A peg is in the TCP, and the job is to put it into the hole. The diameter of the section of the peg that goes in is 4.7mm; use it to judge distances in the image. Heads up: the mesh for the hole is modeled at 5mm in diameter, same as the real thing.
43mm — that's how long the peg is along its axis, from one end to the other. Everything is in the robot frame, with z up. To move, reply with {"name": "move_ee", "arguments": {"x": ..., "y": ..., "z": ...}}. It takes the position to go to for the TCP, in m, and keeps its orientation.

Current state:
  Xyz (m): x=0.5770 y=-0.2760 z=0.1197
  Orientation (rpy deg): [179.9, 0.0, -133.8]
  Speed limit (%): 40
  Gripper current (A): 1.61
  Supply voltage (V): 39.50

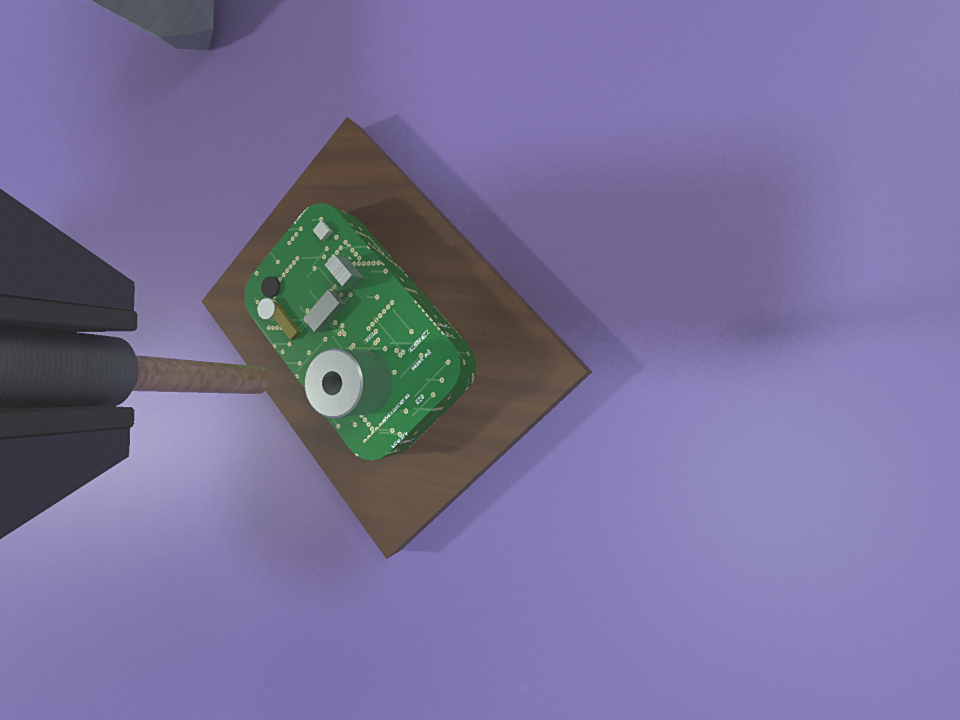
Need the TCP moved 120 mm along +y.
{"name": "move_ee", "arguments": {"x": 0.5770, "y": -0.1560, "z": 0.1197}}
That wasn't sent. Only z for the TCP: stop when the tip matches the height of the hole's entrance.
{"name": "move_ee", "arguments": {"x": 0.5770, "y": -0.2760, "z": 0.0999}}
